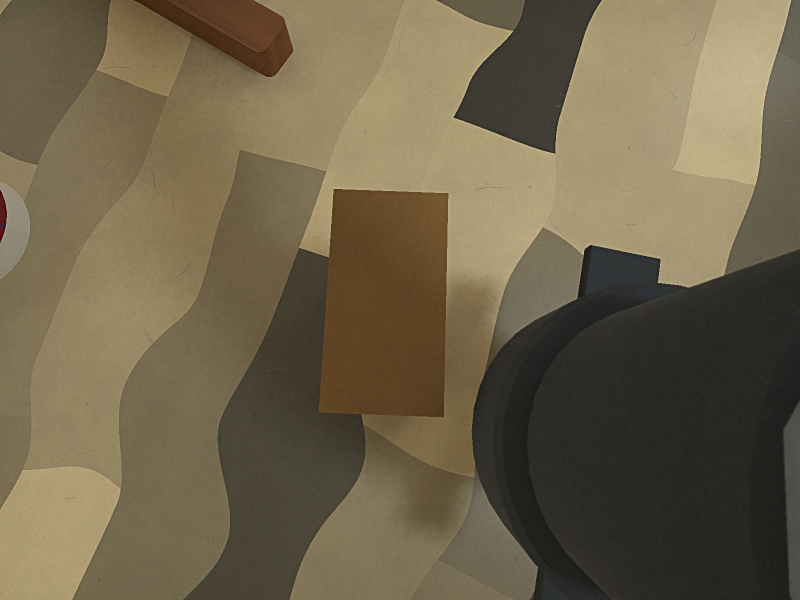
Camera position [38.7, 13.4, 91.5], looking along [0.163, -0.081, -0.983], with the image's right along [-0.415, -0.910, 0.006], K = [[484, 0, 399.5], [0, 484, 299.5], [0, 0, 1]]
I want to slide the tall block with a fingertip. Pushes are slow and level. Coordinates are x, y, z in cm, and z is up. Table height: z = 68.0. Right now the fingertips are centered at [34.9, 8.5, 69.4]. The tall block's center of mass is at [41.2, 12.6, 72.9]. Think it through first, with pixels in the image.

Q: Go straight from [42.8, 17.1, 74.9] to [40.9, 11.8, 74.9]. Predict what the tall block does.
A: Center of mass: [389, 321]
Path: [251, 324] to [414, 311]
The push is 6.9 cm up, and the edge of the base is 1.8 cm past the center of mass.
Tipping takes table friction over about 0.3, and most tables have more.
Answer: It starts to tip over.
